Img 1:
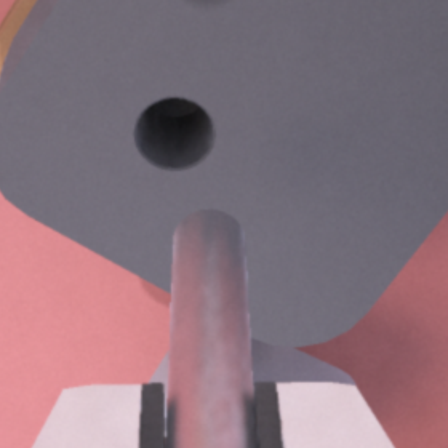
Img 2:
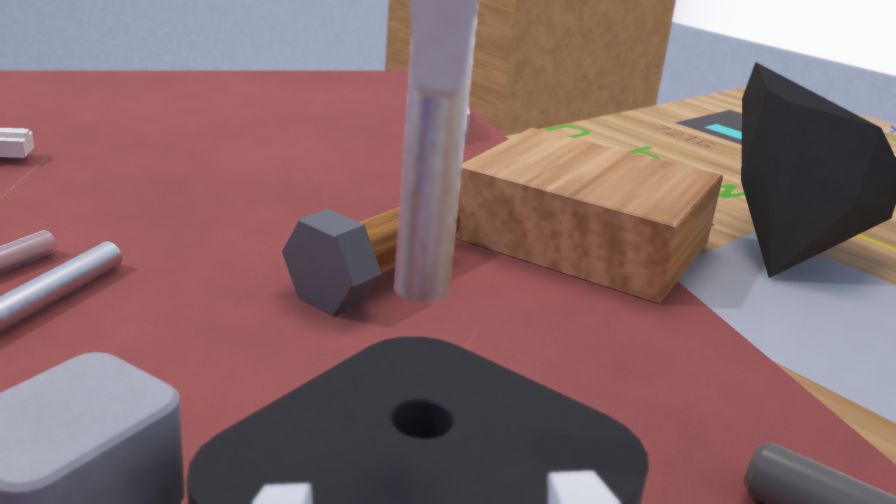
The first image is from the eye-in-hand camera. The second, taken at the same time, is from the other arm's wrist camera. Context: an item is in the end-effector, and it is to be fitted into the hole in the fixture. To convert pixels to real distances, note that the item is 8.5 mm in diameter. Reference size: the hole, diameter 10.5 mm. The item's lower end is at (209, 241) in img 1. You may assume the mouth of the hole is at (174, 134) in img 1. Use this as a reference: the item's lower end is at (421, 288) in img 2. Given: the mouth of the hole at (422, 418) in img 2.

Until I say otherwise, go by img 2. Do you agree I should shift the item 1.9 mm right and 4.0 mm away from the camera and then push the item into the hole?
Yes. It's already straight, so go ahead.
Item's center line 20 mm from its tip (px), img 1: (209, 333)
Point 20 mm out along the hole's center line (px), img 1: (174, 201)
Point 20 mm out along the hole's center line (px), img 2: (431, 315)
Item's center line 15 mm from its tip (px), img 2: (429, 196)
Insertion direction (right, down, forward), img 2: [-0.08, 0.90, 0.43]
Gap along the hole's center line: 26.9 mm
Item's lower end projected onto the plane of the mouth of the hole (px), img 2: (410, 431)
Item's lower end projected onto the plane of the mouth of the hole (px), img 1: (205, 145)
